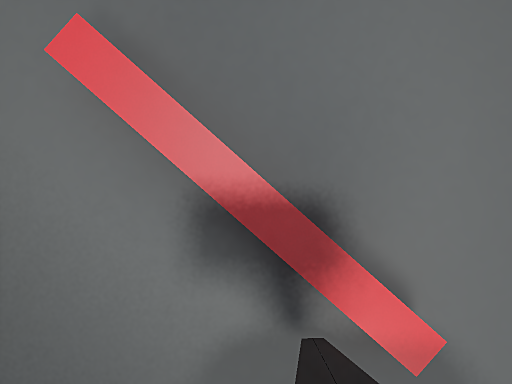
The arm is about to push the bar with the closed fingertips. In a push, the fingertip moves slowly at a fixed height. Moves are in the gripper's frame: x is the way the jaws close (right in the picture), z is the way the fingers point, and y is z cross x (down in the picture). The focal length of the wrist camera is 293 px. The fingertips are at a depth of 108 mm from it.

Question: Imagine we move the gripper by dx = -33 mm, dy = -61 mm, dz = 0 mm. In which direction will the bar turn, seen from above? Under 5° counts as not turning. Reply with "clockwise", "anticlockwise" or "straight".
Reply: straight
